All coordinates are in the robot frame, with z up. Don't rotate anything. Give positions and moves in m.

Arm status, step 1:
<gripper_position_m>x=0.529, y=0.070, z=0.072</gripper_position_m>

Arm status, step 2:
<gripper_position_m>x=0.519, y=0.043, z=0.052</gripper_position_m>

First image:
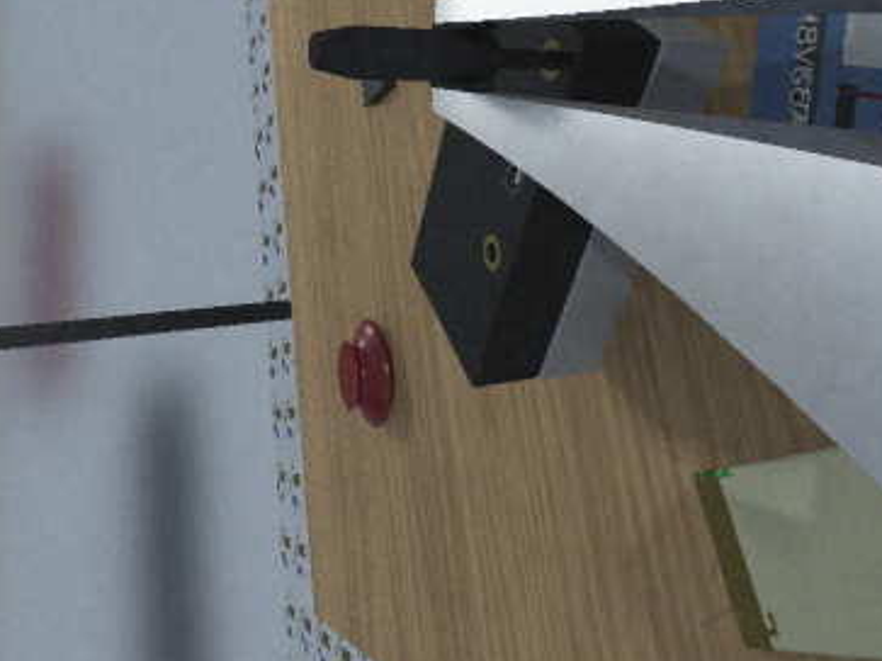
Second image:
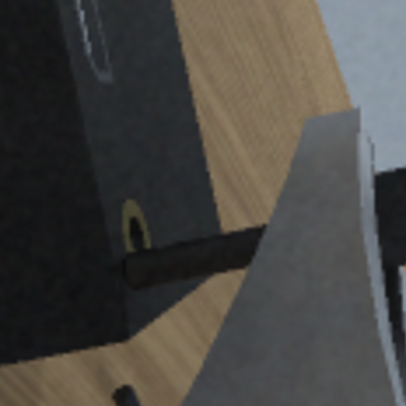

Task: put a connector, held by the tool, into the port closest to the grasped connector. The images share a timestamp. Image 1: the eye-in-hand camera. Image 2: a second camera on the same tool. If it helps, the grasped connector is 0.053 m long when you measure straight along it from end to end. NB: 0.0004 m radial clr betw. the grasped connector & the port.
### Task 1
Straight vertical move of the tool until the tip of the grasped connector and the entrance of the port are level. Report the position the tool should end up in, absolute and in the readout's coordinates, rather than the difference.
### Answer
x=0.519, y=0.043, z=0.052

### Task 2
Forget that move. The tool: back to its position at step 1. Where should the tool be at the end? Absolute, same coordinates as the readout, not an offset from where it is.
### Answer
x=0.529, y=0.070, z=0.072
